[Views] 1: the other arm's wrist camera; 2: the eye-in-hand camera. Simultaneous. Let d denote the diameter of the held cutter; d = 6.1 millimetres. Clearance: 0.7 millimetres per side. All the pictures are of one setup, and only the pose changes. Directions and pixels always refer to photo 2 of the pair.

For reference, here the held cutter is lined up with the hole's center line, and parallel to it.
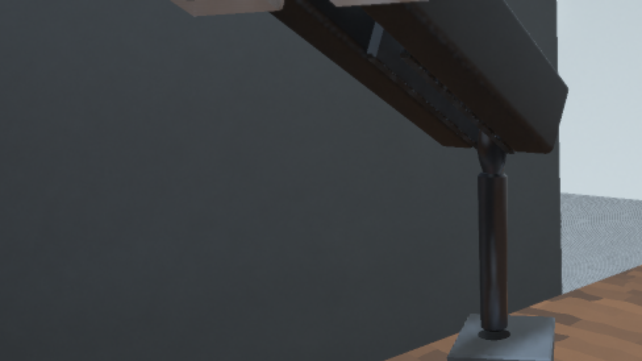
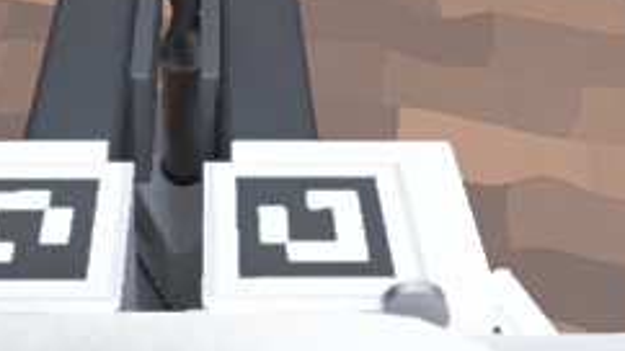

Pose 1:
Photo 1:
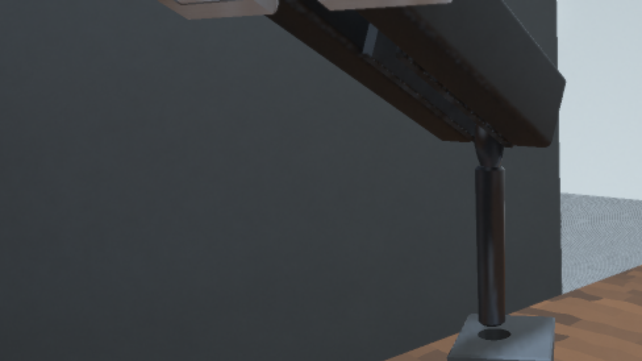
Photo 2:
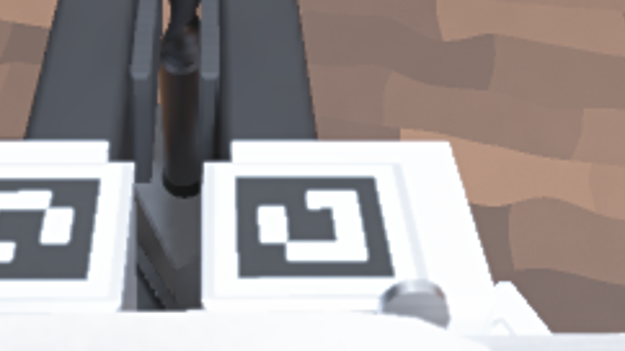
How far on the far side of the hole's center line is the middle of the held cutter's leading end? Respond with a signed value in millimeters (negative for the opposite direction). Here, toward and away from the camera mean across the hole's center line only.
0

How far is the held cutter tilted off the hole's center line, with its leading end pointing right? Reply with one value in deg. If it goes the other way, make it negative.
0

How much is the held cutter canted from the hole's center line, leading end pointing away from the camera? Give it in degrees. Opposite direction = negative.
0
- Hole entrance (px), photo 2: (185, 176)
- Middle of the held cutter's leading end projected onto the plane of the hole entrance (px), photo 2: (183, 178)
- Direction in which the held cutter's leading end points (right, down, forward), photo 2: [-0.06, 0.64, 0.77]
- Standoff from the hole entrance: 3 mm

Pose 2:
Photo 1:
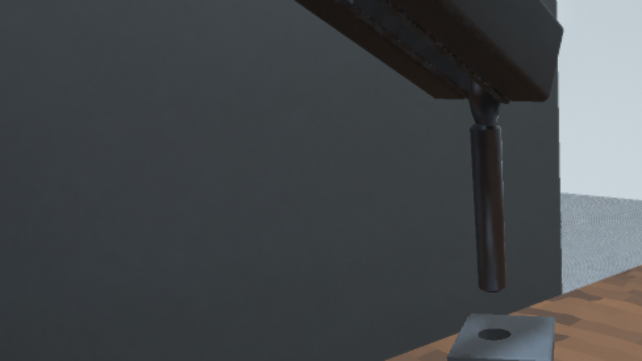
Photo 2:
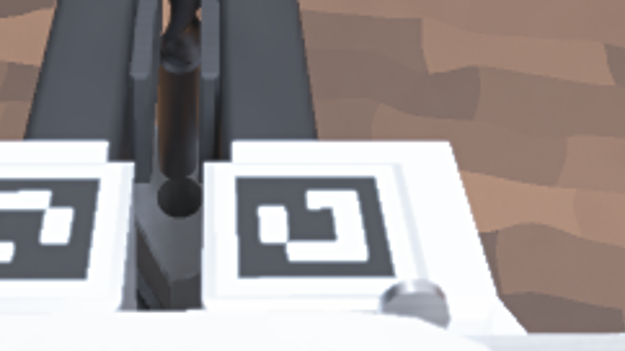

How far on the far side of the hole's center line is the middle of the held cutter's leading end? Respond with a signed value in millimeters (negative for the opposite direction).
0

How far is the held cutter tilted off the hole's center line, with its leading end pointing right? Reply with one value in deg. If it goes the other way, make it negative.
-1

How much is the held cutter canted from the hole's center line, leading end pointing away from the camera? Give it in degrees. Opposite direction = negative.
4
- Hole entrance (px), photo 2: (180, 197)
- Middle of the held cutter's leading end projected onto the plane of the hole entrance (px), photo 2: (178, 197)
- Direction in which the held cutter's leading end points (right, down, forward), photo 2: [-0.08, 0.61, 0.79]
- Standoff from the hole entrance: 11 mm

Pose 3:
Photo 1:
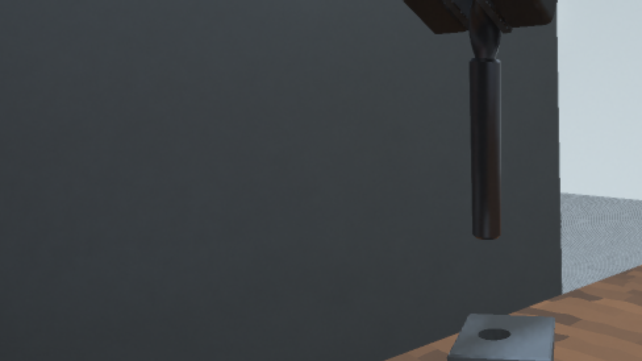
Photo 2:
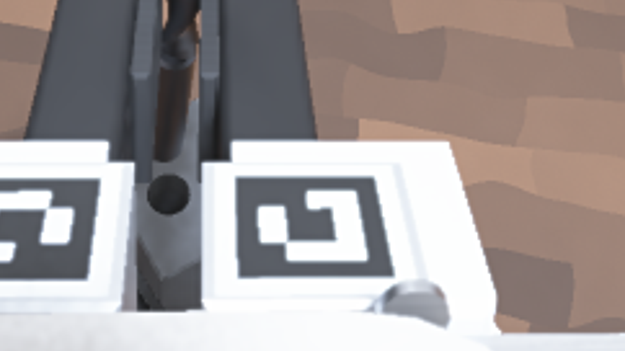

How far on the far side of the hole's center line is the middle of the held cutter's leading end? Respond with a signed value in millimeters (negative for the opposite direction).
-1

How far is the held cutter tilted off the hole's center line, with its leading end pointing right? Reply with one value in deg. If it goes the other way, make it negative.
-2

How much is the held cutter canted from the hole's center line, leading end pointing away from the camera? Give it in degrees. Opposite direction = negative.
2
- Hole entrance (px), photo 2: (168, 194)
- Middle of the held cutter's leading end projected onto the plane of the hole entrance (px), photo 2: (162, 198)
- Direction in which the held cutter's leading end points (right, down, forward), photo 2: [-0.12, 0.55, 0.82]
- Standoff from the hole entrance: 22 mm

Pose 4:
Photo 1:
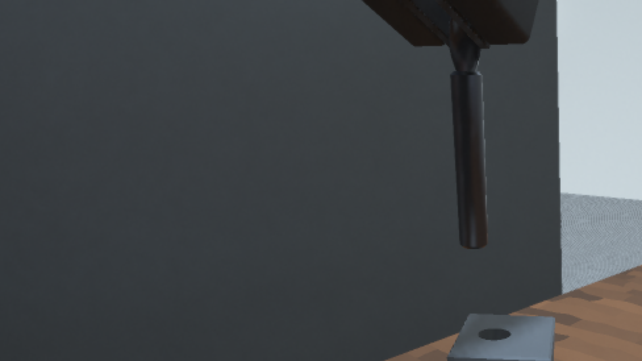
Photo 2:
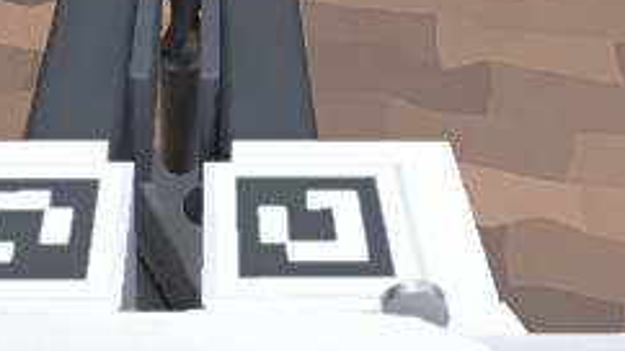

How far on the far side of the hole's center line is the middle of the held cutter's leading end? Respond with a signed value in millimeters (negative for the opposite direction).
-1

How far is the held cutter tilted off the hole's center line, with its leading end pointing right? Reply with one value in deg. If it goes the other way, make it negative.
-1

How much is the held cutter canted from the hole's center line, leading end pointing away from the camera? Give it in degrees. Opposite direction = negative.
3
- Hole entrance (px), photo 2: (205, 205)
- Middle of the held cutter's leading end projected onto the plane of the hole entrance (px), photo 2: (181, 213)
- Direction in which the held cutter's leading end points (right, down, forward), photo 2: [-0.07, 0.60, 0.80]
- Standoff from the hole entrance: 20 mm

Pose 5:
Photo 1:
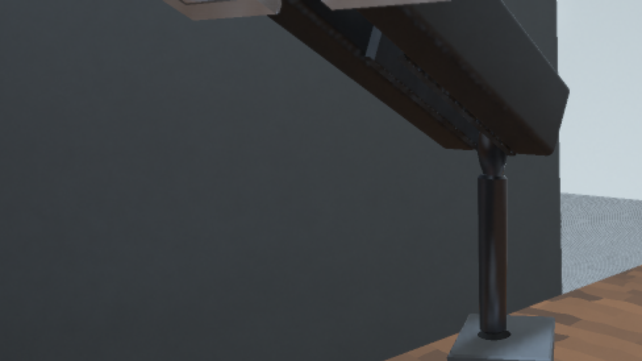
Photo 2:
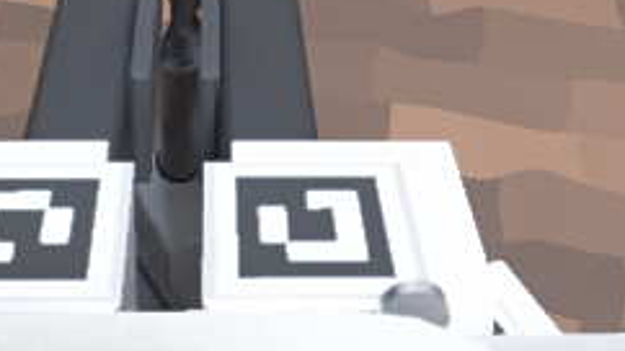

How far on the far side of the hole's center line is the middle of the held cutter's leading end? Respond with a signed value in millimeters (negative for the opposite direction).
-1

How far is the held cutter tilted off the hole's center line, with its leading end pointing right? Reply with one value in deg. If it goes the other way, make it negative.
0

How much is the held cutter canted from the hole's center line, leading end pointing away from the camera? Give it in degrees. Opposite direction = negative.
0
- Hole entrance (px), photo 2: (178, 161)
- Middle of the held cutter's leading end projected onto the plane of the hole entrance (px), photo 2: (179, 165)
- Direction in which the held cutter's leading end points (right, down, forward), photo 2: [-0.07, 0.61, 0.79]
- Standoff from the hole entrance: 1 mm
